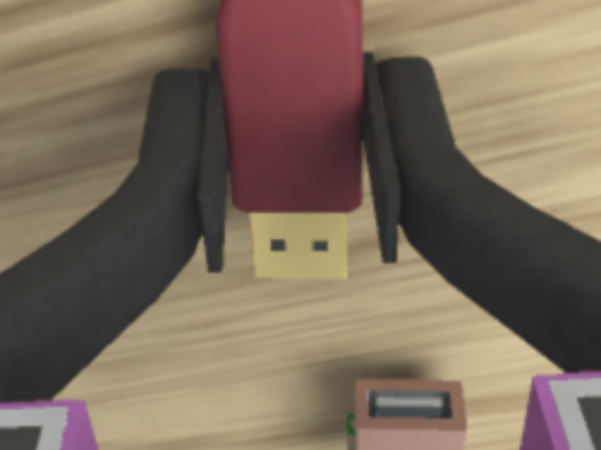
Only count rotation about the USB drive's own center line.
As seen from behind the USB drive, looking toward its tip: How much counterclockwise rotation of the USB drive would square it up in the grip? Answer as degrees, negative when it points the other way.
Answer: 5.0
